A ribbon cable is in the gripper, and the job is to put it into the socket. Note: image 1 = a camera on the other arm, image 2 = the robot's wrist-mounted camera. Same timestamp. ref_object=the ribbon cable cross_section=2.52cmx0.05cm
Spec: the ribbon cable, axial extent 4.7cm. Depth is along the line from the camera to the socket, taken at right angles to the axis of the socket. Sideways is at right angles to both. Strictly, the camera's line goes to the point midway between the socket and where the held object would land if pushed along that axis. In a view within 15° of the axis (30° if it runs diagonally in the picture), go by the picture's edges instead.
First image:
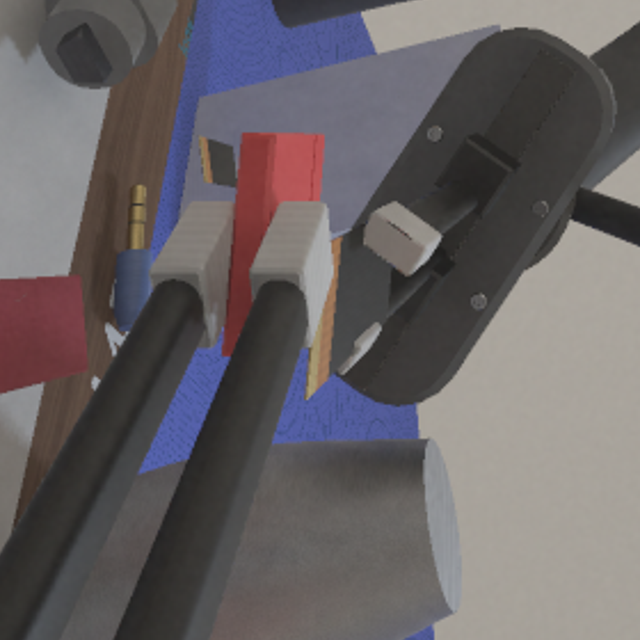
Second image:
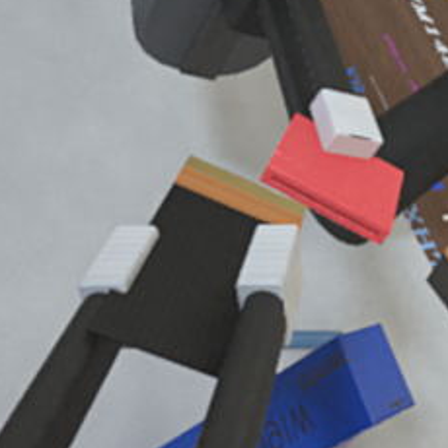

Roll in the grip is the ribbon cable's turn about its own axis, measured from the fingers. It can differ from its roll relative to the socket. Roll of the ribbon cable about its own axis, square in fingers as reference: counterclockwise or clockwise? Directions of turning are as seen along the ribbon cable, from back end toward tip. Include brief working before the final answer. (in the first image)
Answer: Across its tip, its midline runs from (305, 396) to (319, 250)
Square in the fingers, that would run from (273, 382) to (352, 263)
So it's rolled about 29° clockwise
=> clockwise
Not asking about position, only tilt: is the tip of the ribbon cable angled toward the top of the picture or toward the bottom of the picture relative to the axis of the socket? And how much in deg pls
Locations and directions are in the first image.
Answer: 1 degree down
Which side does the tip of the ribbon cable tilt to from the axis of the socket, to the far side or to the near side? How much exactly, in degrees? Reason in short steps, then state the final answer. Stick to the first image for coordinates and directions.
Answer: Tip at (312, 323)
30 mm back along its center line: (368, 281)
If it were straight, that would be at (358, 290)
The difference has a component of 13.0 px to the near side
At about 4.94 px/mm, that's 13.0 / 4.94 = 2.6 mm
Its back end leans asin(2.6 / 30) = 5° that way, so its tip points to the far side
=> 5 degrees to the far side
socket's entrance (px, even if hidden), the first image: (303, 224)
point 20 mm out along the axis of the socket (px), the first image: (337, 213)
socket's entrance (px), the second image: (325, 206)
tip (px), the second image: (249, 181)
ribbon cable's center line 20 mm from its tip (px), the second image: (223, 243)
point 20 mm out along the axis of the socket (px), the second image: (302, 269)
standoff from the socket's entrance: 5.8 mm
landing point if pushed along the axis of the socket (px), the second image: (258, 166)
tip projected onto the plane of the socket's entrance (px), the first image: (301, 331)
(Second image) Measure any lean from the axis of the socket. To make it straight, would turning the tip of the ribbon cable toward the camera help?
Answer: Yes
